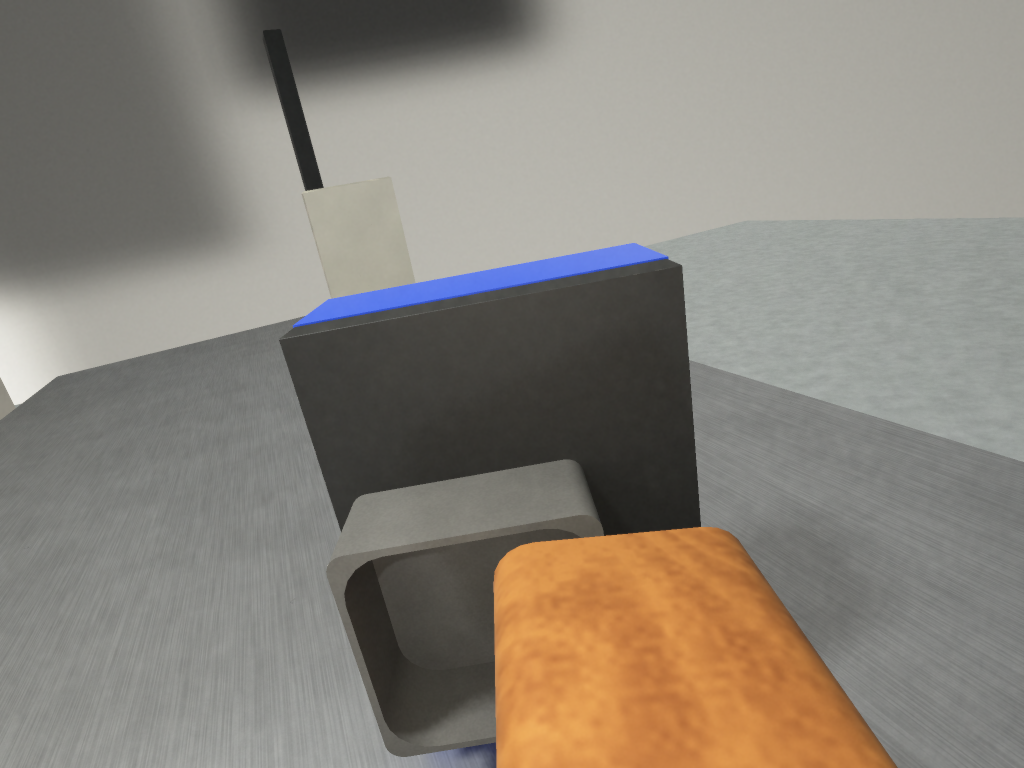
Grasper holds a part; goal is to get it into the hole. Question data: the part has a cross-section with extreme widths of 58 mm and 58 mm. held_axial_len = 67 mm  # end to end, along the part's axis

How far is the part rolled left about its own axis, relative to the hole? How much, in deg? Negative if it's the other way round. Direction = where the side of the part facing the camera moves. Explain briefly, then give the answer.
Across its leading end, its midline runs from (500, 646) to (739, 624)
Matched to the hole, that would run from (502, 654) to (739, 615)
So it's rolled about 5° right
Final answer: -5
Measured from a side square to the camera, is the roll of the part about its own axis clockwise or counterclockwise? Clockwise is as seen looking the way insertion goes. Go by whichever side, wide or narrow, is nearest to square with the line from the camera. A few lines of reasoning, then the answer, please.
Across its leading end, its midline runs from (500, 646) to (739, 624)
Square to the camera, that would run from (505, 664) to (738, 604)
So it's rolled about 12° clockwise
Final answer: Clockwise
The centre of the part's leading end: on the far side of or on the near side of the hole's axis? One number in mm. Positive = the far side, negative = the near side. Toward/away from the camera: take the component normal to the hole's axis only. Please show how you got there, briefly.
Leading end at (620, 635), hole at (486, 645)
Gap along the axis ≈ 6.0 mm
Pushed straight in, it lands at (615, 617)
Its miss has a component of 10.7 px to the near side
Scale that way ≈ 3.14 px/mm
Offset = 10.7 / 3.14 = 3.4 mm
Final answer: -3.4
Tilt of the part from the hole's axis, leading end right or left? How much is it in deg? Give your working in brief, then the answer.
Leading end at (620, 635)
30 mm back along its center line: (654, 750)
If it were straight, that would be at (654, 750)
The difference has a component of 0.4 px left
At about 5.2 px/mm, that's 0.4 / 5.2 = 0.1 mm
Its rear end leans asin(0.1 / 30) = 0° that way
Final answer: 0 degrees
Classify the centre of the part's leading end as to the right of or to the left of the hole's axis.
Right
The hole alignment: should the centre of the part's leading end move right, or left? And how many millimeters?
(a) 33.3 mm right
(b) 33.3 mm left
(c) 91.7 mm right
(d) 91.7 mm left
b
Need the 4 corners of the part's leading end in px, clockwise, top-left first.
(489, 544), (746, 521), (733, 713), (510, 733)
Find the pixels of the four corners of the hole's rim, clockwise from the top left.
(332, 565), (592, 520), (621, 716), (395, 753)
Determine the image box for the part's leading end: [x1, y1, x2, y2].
[489, 521, 746, 733]
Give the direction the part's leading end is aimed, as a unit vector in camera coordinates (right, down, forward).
[-0.03, -0.34, 0.94]
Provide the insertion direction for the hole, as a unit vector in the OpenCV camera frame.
[-0.03, -0.34, 0.94]
